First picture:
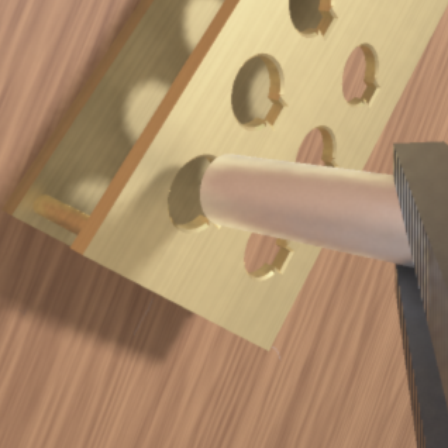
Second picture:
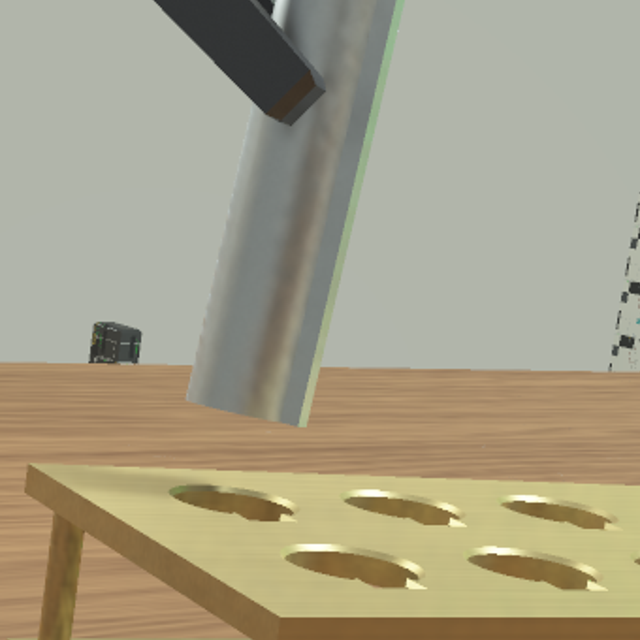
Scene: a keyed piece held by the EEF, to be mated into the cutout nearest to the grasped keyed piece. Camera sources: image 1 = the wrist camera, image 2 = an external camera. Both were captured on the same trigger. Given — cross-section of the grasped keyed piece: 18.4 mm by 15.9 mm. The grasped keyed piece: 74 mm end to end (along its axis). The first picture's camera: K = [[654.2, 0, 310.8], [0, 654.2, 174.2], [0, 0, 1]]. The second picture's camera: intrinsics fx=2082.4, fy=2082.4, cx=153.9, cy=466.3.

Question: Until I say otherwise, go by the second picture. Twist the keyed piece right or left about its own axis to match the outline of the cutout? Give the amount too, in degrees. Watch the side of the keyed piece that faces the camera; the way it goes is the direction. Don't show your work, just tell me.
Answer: left, 41.8°
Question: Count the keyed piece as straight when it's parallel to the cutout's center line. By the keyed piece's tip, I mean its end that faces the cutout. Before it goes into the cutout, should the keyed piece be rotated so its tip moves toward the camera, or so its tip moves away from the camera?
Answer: It should be rotated so its tip moves away from the camera.
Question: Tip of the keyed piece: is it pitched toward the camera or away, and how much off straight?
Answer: Toward, 6.7°
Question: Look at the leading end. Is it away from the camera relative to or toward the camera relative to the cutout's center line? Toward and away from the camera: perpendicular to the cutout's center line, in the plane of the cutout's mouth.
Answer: away
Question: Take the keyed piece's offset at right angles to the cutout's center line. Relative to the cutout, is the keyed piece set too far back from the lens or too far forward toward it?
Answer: Too far back from the lens, 6.4 mm.
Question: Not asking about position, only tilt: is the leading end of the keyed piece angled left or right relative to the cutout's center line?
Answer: left
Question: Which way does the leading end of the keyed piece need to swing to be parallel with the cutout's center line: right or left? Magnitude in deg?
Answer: right, 4.9°
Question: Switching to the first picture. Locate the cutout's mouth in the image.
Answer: (199, 194)
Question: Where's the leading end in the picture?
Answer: (226, 189)
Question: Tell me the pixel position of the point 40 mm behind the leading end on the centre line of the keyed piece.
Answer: (384, 217)
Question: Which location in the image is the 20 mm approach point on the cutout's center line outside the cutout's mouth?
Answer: (261, 218)
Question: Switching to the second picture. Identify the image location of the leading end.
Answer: (237, 411)
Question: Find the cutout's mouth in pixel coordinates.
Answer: (234, 500)
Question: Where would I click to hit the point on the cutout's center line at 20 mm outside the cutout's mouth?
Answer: (253, 367)
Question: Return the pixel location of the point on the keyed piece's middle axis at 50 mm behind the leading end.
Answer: (312, 82)
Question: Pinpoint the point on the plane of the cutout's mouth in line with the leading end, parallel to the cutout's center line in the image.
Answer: (225, 490)
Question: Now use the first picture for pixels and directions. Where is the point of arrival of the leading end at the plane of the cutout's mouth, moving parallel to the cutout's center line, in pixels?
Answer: (188, 175)
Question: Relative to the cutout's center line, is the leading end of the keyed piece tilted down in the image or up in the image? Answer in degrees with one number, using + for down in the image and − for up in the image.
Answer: 8.0
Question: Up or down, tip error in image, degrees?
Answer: Down 8.0°
